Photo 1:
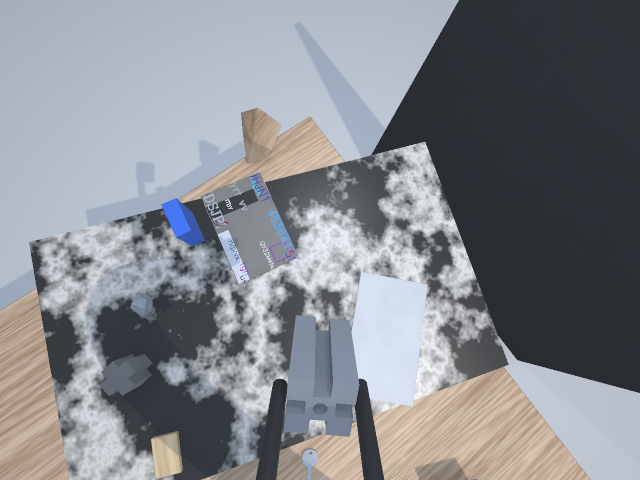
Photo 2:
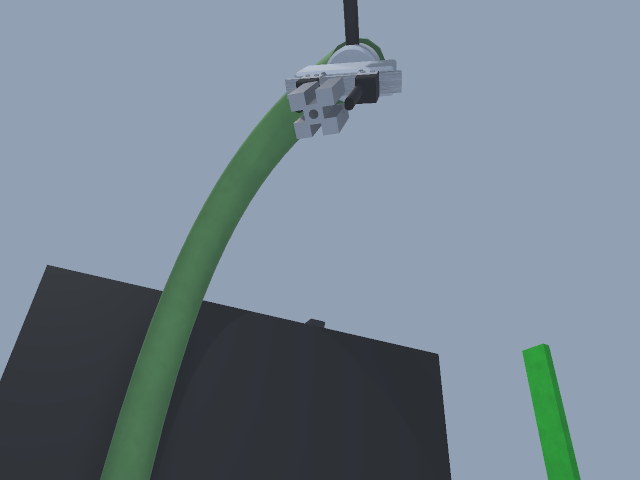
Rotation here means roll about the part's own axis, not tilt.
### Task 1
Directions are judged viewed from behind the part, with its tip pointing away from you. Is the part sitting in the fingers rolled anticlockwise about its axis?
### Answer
no

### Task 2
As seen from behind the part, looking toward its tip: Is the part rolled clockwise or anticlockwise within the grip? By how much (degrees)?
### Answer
clockwise, 6°

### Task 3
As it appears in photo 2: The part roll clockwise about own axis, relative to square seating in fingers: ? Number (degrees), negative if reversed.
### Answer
-6

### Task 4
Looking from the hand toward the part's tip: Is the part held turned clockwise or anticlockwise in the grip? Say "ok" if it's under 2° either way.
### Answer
clockwise
